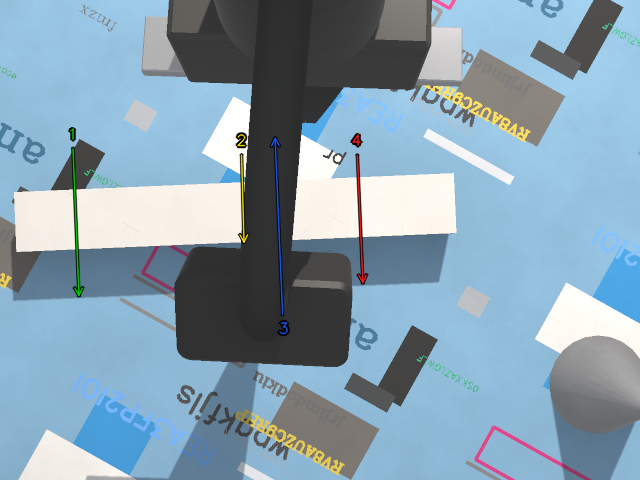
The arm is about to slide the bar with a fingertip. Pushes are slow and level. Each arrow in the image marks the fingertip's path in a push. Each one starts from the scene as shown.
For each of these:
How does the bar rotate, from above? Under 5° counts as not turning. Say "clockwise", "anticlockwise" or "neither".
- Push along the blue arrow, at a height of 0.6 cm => anticlockwise
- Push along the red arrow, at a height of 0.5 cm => clockwise
